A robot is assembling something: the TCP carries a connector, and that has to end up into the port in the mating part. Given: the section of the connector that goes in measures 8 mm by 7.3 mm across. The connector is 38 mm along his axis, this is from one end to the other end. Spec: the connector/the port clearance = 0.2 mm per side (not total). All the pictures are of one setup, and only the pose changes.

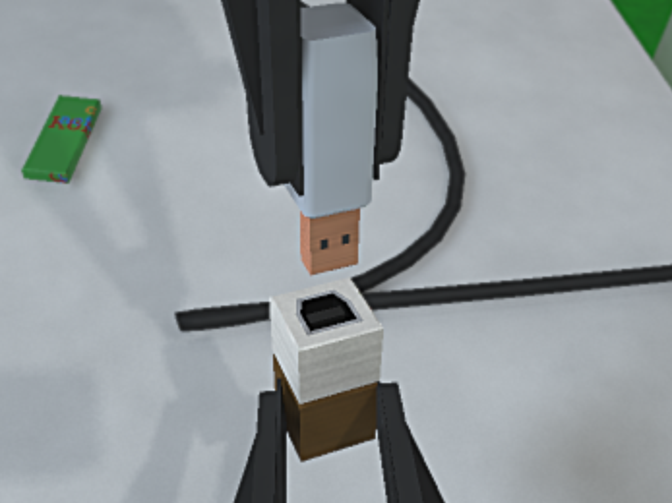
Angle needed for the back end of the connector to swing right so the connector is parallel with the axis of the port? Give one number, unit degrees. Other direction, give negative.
0
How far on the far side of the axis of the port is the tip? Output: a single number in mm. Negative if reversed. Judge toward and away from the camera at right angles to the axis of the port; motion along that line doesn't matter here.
0
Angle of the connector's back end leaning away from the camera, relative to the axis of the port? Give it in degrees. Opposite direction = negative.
0
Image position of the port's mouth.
[325, 311]
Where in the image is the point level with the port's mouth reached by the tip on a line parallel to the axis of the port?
[325, 311]
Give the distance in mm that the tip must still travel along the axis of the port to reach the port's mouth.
11 mm

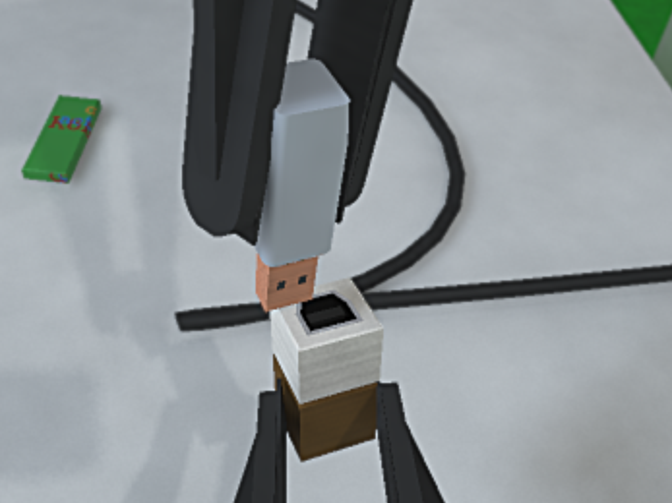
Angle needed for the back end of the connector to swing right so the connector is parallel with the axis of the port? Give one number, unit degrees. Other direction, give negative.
-6
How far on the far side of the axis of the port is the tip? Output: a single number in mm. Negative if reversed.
-3
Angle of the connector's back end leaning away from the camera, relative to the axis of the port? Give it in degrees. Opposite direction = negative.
-8
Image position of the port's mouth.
[325, 311]
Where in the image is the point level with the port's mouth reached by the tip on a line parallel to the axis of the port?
[281, 322]
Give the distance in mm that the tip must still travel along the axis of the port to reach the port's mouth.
7 mm

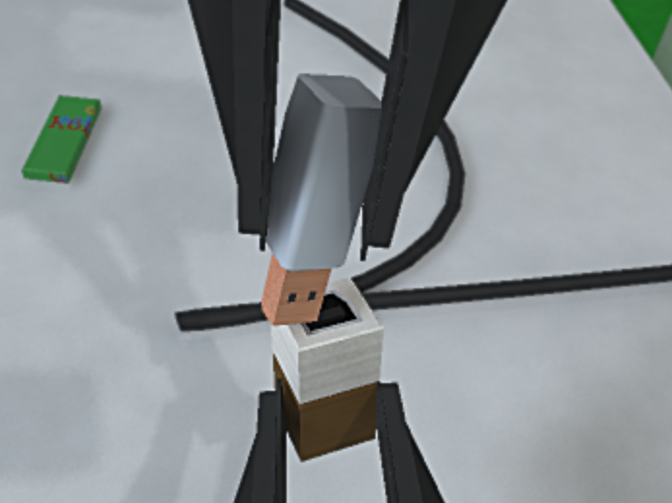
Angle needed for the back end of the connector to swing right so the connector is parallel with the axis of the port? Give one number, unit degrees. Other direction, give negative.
-13
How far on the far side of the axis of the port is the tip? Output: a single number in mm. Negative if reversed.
-3
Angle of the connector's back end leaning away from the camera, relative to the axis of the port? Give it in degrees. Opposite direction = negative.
+5
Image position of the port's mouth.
[325, 311]
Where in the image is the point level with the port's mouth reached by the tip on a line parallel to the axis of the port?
[286, 324]
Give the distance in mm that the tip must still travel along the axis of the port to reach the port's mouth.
3 mm

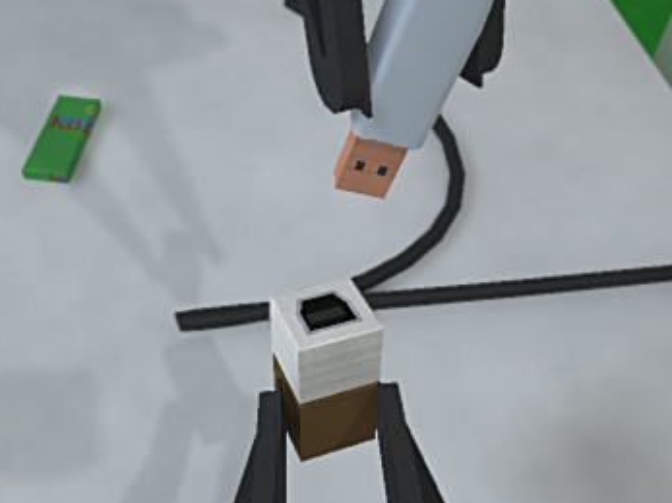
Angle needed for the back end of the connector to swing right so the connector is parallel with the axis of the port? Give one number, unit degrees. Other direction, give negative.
-17
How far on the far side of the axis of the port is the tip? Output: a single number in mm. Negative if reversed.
+7
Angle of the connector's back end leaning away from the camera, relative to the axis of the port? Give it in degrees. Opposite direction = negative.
-11
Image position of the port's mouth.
[325, 311]
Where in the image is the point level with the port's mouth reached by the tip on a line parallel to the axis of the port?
[354, 286]
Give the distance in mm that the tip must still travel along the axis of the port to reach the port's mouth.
22 mm

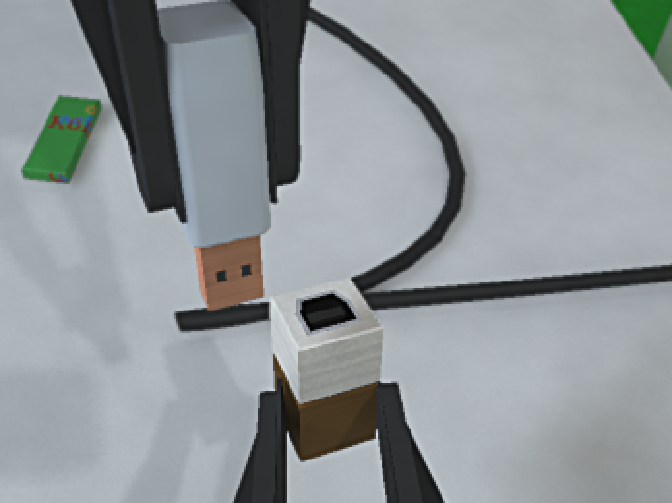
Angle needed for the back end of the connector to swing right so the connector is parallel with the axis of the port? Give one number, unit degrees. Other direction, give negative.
0
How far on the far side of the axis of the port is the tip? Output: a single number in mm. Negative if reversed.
-14
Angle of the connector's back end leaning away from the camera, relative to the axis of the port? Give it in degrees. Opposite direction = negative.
0
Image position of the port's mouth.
[325, 311]
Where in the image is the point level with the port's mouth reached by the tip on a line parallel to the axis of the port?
[237, 373]
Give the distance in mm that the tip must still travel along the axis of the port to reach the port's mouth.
17 mm

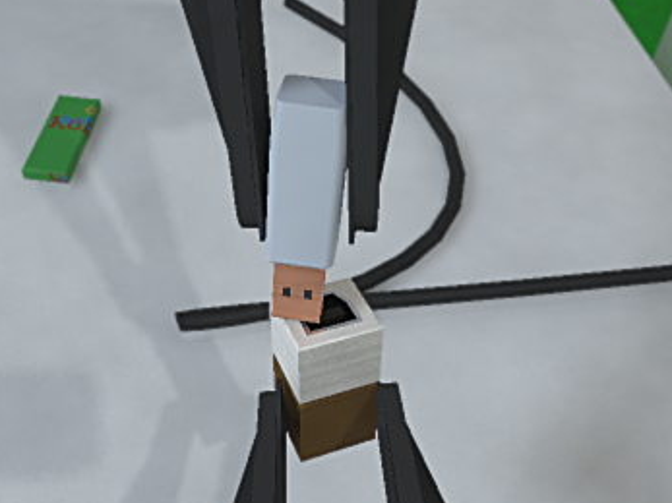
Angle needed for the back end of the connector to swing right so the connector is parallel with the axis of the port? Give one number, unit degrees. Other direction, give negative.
-4
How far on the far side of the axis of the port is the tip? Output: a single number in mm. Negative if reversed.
0
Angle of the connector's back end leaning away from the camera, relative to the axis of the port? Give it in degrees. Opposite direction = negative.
+4
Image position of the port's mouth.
[325, 311]
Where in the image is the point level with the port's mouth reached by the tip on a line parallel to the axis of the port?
[298, 310]
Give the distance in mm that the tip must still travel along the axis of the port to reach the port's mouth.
1 mm

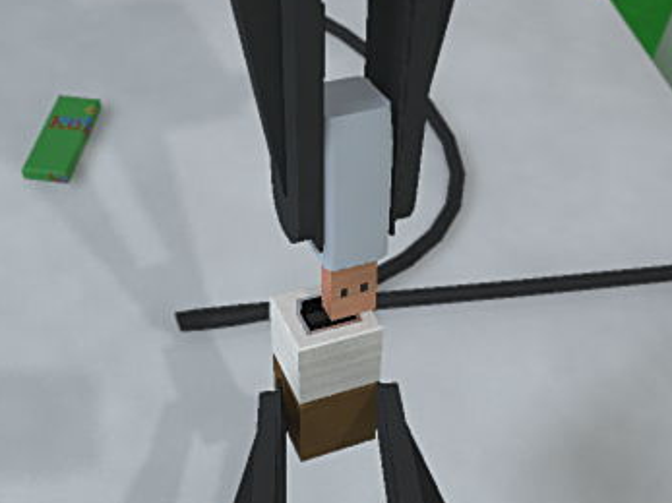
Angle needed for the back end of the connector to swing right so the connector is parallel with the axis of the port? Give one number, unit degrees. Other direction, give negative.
+1
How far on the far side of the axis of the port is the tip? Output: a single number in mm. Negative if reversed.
+2
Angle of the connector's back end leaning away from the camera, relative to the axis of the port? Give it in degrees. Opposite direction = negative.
0
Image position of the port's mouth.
[325, 311]
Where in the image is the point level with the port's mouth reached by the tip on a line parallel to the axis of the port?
[345, 303]
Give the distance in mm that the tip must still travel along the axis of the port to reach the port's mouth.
0 mm

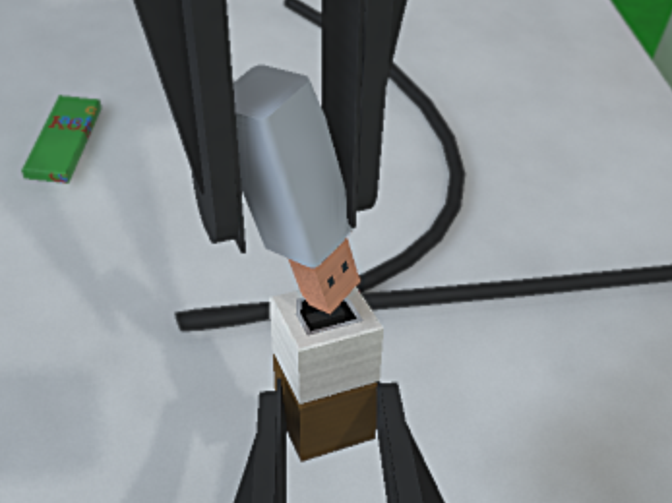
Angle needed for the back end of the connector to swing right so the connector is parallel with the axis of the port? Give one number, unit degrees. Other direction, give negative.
+14
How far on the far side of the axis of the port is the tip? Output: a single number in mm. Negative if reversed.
-1
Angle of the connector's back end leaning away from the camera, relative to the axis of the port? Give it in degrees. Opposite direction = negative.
-6
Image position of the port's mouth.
[325, 311]
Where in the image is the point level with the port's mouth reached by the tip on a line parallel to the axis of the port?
[328, 316]
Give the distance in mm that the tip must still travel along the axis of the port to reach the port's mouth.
6 mm
